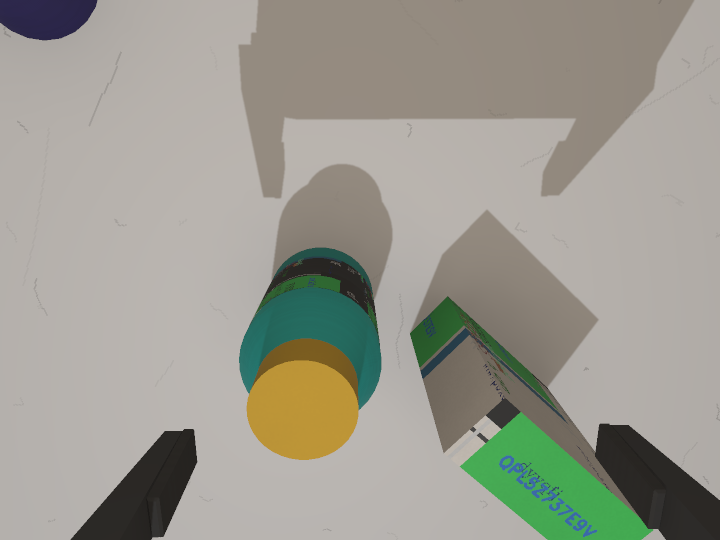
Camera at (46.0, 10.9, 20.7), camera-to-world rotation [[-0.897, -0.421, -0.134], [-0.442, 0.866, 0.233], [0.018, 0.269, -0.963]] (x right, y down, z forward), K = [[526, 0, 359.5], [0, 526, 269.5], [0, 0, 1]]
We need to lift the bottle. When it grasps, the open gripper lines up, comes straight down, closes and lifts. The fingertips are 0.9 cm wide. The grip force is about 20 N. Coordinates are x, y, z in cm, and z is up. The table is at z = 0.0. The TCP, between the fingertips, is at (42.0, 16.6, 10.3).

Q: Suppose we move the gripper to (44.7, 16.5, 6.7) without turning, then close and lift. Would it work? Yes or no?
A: No

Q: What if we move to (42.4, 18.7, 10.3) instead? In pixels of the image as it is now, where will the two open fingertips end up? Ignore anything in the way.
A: (146, 509) and (532, 503)
